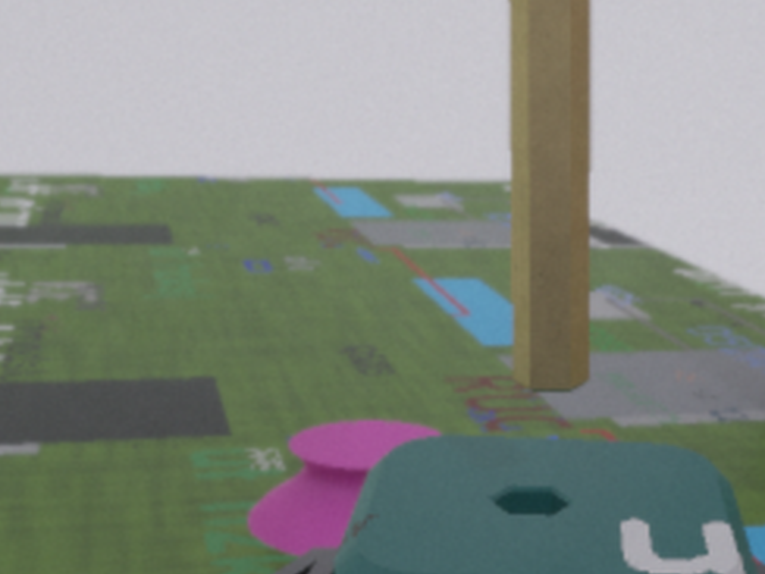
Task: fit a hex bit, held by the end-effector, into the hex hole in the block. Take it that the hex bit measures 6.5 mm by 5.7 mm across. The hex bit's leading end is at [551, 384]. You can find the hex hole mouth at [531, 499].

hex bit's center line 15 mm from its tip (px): [550, 209]
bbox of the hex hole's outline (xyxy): [494, 486, 568, 513]
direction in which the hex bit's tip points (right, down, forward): [0.00, 0.97, 0.26]
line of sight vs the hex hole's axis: 68°
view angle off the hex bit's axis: 73°
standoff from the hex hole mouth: 11 mm
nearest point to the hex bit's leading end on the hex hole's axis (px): [535, 382]
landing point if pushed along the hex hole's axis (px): [546, 501]
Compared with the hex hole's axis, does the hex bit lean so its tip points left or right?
right
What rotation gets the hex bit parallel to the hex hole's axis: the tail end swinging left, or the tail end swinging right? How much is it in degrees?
2° right
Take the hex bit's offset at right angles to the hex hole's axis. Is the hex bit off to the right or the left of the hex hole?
It's off to the right.
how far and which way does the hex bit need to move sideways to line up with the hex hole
1 mm left
